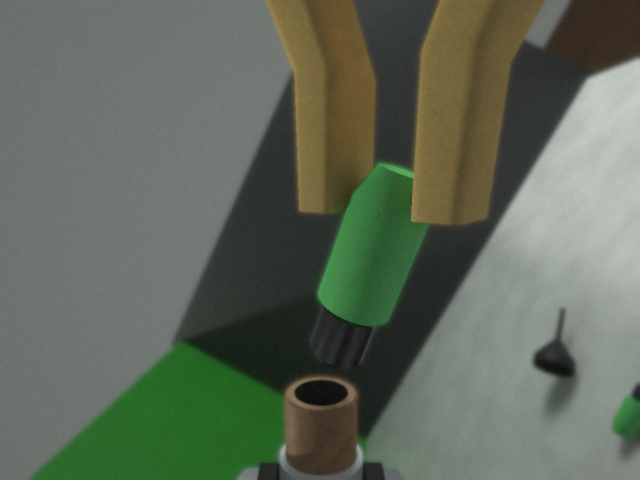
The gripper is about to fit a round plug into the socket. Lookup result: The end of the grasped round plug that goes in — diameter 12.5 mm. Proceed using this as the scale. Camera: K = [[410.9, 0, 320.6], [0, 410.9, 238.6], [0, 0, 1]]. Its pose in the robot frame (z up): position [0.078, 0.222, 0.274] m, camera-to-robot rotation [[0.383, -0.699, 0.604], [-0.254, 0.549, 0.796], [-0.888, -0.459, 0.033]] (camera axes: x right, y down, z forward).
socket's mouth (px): [321, 392]
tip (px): [333, 356]
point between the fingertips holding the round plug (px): [388, 214]
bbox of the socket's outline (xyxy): [294, 379, 347, 406]
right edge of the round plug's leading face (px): [351, 361]
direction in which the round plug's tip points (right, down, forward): [-0.30, 0.90, 0.32]
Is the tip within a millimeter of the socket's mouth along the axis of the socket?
no
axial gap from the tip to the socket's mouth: 10.7 mm
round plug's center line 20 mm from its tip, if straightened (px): [333, 269]
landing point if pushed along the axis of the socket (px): [333, 400]
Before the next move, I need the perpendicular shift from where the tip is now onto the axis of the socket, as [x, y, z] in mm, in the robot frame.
[1.7, 3.7, 2.8]
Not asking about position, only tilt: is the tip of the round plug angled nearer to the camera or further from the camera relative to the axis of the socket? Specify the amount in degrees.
13° further
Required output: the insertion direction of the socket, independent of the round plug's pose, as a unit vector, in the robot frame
[-0.62, 0.64, -0.45]
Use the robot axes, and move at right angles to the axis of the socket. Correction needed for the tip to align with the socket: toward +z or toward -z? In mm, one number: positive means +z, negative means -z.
2.8
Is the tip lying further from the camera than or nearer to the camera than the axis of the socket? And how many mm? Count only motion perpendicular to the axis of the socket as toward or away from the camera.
4.1 mm nearer
